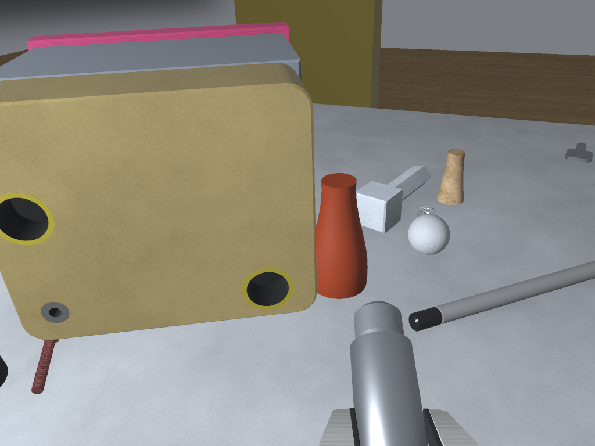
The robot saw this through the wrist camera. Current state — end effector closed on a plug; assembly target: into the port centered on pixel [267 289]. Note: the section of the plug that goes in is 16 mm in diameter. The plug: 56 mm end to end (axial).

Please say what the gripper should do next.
Swing the plug's rear end 12° right and 15° closer to the camera, pivoting on its tip. Shift the plug 0.0365 m left and 0.0013 m farther from the camera. Then guide it straight in.
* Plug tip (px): x=376, y=310
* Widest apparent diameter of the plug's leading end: 33 px
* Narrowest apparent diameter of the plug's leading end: 18 px
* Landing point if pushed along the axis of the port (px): x=356, y=262
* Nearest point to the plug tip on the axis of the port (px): x=274, y=340
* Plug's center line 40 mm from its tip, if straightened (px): x=416, y=404
